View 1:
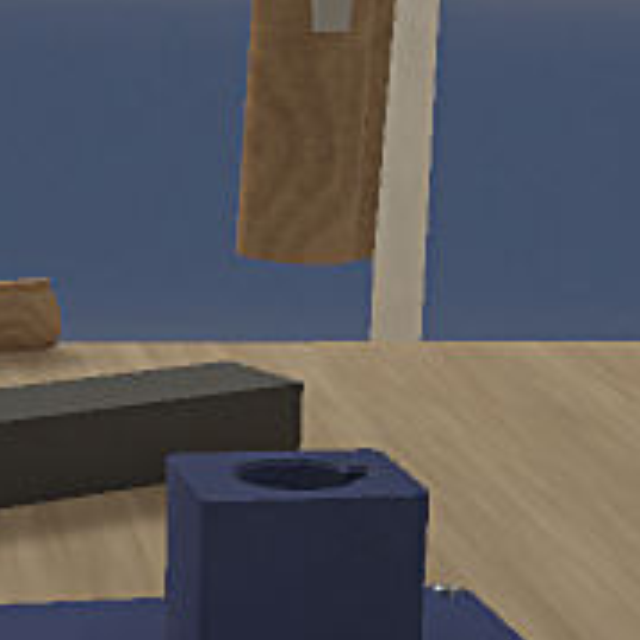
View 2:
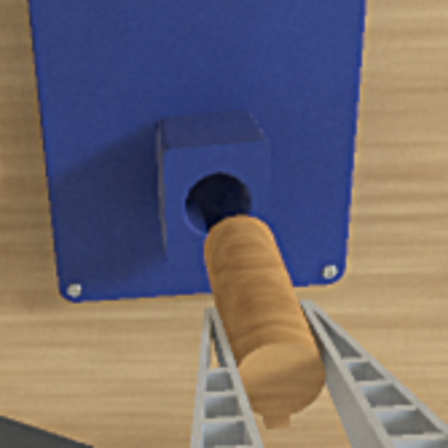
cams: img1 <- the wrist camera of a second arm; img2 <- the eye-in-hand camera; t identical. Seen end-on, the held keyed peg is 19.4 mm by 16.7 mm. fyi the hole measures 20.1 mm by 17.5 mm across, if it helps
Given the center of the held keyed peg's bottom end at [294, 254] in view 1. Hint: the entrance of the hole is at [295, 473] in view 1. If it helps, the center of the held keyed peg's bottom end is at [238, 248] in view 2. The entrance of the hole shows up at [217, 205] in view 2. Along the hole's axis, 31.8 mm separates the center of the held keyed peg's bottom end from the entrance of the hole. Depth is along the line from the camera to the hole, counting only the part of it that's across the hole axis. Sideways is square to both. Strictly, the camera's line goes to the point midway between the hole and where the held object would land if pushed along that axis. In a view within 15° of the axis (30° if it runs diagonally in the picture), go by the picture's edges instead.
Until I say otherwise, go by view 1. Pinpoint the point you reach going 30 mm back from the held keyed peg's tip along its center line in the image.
[311, 35]

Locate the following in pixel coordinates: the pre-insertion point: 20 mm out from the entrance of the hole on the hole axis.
[300, 338]

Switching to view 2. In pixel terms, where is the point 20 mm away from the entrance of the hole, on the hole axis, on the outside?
[226, 233]

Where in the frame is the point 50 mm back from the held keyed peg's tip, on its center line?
[273, 361]

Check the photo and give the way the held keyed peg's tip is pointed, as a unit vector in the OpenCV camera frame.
[0.06, -0.54, 0.84]

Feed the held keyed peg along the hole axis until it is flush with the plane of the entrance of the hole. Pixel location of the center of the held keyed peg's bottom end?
[221, 201]

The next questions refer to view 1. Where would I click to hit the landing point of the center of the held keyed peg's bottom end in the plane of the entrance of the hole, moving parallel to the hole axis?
[287, 471]

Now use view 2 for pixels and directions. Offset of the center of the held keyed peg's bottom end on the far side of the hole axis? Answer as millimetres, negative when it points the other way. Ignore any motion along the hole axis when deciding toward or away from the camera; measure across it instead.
-0.5

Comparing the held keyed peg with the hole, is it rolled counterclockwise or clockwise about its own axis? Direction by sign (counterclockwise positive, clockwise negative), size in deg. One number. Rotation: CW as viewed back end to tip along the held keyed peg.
0

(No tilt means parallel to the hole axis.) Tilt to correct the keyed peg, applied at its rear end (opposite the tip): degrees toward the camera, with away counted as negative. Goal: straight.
2°

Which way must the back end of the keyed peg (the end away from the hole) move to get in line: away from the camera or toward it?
Toward it

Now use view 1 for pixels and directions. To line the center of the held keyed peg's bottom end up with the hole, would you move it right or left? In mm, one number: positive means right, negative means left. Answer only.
1.2

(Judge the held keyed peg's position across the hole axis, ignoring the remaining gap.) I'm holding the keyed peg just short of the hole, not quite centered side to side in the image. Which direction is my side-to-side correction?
Rightward.
